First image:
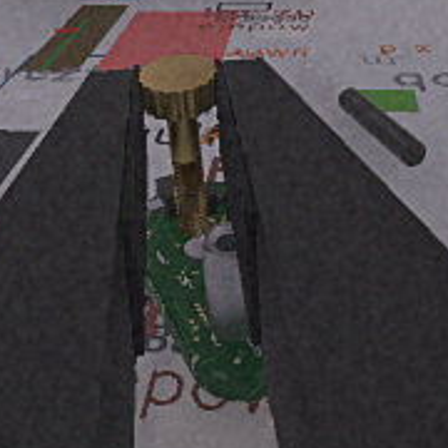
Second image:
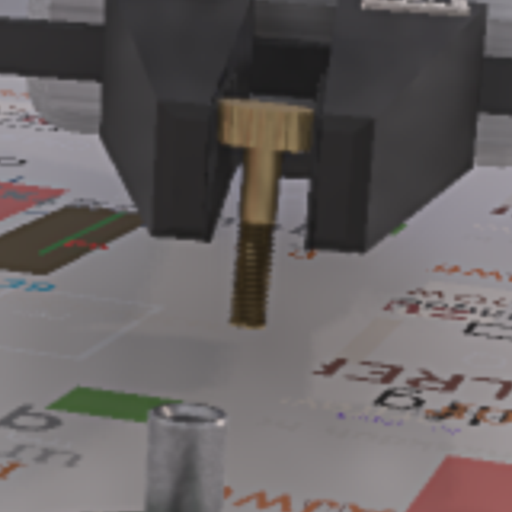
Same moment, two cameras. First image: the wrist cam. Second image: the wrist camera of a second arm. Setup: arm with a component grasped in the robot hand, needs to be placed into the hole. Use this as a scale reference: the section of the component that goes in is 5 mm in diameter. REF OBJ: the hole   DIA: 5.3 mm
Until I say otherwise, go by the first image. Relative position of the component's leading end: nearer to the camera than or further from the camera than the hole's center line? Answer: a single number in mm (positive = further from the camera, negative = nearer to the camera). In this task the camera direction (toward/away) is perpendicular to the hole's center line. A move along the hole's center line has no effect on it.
-9.2
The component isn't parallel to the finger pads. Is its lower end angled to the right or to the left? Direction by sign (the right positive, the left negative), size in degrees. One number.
+2
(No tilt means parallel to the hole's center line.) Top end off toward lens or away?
toward
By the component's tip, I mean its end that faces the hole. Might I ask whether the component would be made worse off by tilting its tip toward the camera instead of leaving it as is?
No
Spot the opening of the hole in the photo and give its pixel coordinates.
[229, 237]
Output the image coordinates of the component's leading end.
[193, 225]
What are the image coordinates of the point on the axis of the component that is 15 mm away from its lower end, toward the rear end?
[184, 144]
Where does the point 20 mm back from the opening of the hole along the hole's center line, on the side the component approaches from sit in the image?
[223, 134]
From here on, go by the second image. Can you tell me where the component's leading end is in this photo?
[247, 325]
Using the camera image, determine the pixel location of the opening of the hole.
[188, 413]
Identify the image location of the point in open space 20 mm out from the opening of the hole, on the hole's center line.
[197, 253]
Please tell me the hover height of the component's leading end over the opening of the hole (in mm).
9.4 mm
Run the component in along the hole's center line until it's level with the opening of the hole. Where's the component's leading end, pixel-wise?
[243, 397]
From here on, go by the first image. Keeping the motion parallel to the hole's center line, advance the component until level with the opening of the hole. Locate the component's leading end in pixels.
[197, 276]
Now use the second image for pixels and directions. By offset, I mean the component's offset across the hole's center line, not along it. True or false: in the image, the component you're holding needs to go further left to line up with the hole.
True
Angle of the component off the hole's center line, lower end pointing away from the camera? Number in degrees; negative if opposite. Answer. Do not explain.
-3
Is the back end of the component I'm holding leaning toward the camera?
No.
